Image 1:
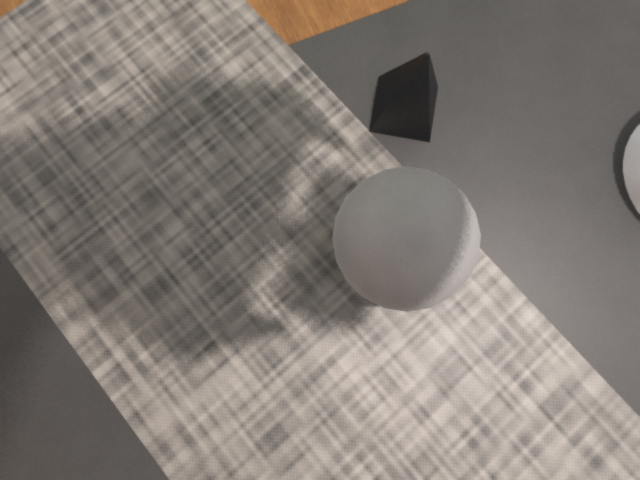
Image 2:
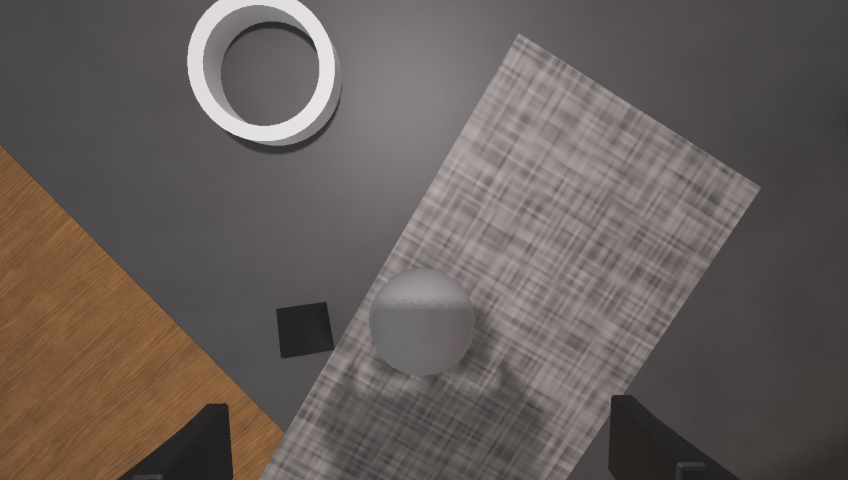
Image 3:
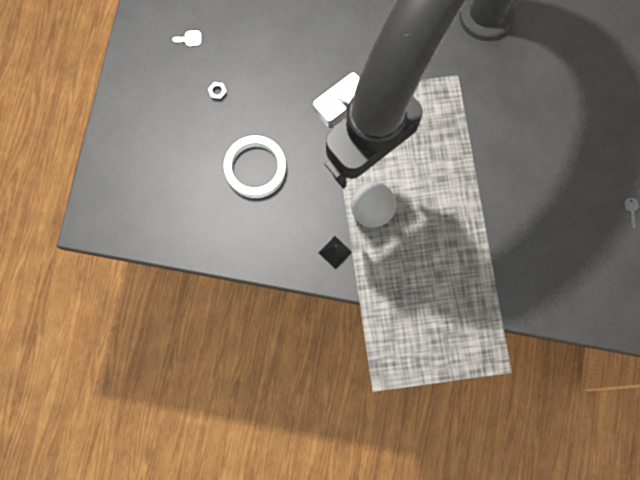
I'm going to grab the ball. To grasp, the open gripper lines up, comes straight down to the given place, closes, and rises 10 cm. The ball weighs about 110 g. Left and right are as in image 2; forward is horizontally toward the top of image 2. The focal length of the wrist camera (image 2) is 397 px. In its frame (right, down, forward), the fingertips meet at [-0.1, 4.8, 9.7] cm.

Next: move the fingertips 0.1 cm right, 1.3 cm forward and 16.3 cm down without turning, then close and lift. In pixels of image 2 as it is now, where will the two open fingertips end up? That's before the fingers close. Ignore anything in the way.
[349, 266] and [491, 264]

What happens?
A finger catches its edge, and pushes it aside.
